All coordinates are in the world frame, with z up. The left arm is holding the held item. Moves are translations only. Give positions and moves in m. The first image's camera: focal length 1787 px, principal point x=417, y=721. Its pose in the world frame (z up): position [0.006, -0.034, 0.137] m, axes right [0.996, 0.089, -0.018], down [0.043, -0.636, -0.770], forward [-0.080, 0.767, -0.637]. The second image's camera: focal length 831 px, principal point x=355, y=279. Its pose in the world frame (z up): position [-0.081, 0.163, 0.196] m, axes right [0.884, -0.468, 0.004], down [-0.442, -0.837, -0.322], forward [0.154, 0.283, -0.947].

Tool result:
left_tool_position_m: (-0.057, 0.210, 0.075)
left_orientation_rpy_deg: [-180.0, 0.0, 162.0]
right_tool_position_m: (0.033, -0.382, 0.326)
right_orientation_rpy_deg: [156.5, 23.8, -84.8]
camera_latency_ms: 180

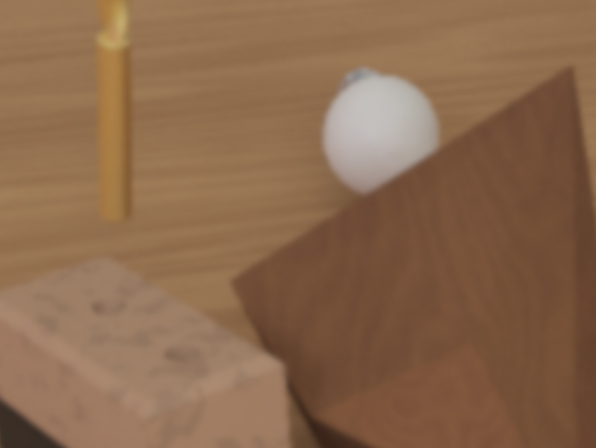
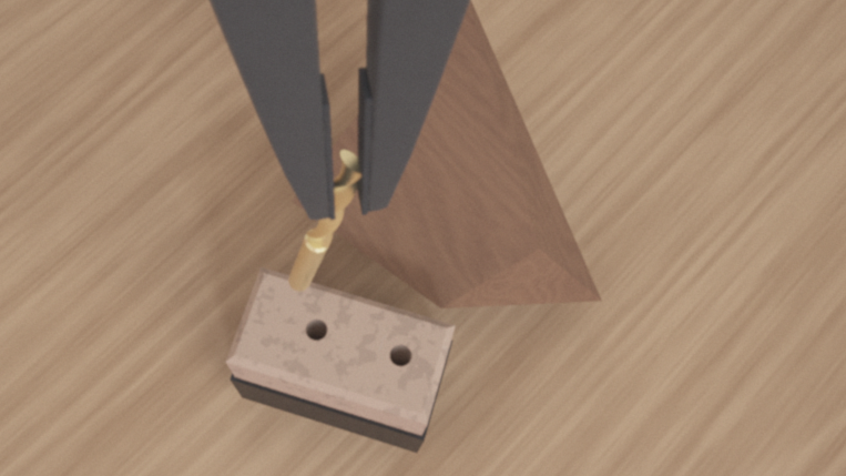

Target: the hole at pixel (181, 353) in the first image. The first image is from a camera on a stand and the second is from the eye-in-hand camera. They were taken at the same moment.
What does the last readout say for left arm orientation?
[-180.0, 0.0, 162.0]
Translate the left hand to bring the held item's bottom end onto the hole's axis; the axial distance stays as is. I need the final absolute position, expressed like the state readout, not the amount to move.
(-0.044, 0.187, 0.075)
